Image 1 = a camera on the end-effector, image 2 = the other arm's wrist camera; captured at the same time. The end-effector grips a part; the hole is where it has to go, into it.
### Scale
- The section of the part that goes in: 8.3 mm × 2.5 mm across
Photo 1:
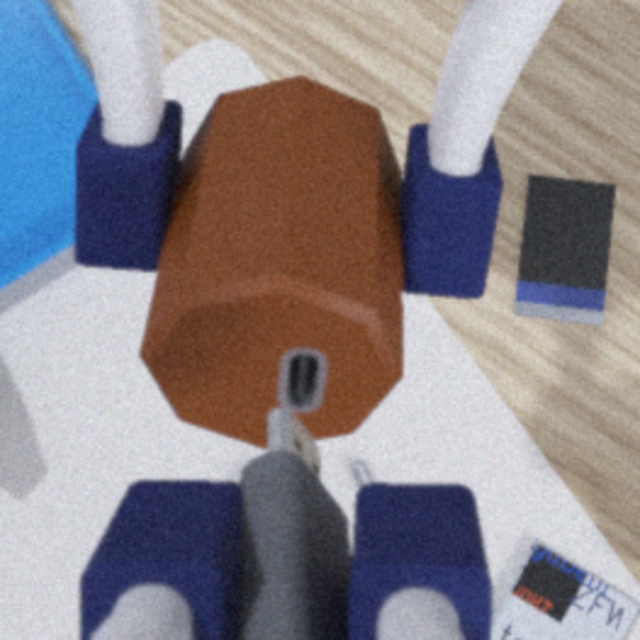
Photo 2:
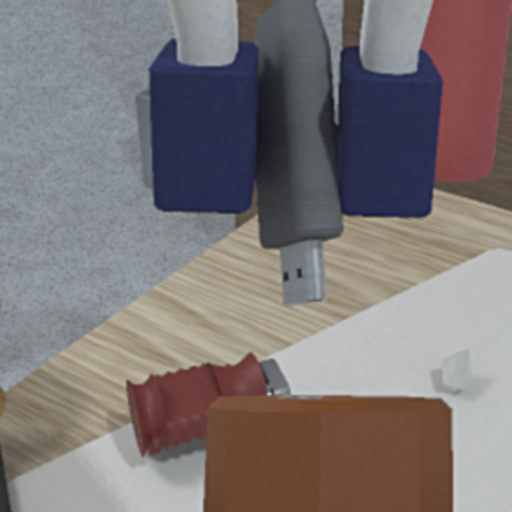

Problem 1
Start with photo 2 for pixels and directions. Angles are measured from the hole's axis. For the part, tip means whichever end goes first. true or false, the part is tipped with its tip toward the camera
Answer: false

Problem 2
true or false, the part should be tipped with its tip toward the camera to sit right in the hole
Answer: true

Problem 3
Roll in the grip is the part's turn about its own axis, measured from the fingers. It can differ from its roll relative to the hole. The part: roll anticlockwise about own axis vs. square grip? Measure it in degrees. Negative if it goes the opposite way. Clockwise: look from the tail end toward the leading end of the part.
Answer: 25

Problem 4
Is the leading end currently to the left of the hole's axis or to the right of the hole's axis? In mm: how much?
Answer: 0 mm

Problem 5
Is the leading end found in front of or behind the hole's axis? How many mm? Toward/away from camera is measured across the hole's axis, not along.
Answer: in front, 6 mm

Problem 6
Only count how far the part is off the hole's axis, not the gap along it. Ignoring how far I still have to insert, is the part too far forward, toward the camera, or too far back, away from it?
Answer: It's too far forward.

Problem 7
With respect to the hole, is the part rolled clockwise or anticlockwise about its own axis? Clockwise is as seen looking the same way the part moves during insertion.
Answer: anticlockwise

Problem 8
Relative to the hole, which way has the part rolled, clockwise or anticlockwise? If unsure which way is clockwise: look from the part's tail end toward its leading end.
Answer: anticlockwise

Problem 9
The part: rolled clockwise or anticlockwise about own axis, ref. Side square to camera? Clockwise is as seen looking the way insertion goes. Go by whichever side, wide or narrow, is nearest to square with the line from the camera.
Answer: anticlockwise

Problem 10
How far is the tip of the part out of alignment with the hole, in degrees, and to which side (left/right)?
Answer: 5 degrees, right

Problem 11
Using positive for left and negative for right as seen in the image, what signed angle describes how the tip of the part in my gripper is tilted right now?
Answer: -5°
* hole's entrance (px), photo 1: (302, 380)
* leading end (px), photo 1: (294, 431)
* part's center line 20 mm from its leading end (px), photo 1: (299, 631)
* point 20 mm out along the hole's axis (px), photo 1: (288, 556)
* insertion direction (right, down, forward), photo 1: [0.01, -0.57, 0.82]
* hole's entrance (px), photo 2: (301, 397)
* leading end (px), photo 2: (304, 303)
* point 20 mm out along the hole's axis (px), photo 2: (306, 228)
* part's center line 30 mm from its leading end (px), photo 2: (288, 50)
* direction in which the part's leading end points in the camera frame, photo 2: [0.08, 0.98, -0.16]
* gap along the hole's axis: 10 mm
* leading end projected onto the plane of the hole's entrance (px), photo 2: (302, 398)
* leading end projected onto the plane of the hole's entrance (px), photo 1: (300, 346)

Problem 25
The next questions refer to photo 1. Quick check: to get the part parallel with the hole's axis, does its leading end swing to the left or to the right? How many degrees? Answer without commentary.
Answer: right, 5°

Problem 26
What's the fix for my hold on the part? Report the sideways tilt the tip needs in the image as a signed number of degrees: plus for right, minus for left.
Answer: 5°

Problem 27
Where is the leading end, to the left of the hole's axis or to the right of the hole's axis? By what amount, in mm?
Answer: 0 mm

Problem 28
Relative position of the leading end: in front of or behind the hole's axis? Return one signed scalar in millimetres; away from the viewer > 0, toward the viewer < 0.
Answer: -5

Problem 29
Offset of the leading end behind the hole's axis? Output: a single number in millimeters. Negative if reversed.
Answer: -5
